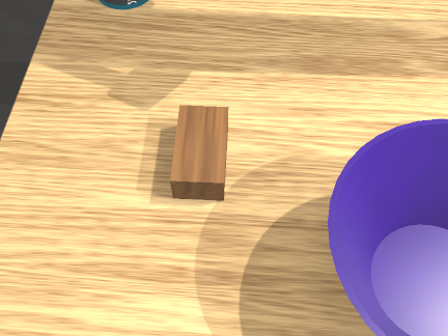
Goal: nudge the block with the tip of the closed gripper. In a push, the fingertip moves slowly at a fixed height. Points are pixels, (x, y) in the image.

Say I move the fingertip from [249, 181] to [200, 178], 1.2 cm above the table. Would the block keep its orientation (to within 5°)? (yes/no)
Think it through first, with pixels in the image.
In the image, it goes mostly left.
The center of mass is at [201, 151].
The push's line passes below the center of mass.
Pushing left, below the center of mass, turns it clockwise.
Answer: no
